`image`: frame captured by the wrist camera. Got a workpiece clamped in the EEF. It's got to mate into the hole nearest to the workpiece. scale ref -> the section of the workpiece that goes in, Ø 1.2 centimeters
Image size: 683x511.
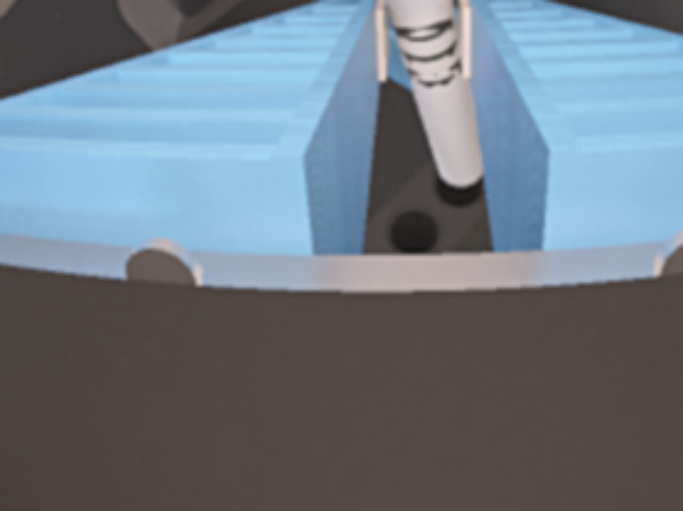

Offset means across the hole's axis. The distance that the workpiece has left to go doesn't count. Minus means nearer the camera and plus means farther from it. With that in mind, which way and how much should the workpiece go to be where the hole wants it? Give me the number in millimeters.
+3.6 mm
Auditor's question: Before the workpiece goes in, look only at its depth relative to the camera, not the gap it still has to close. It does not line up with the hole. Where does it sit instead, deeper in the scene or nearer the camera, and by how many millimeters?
Nearer the camera, 3.6 mm
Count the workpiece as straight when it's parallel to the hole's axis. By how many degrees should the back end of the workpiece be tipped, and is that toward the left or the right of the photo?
10°, toward the right.
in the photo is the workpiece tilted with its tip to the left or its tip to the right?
right
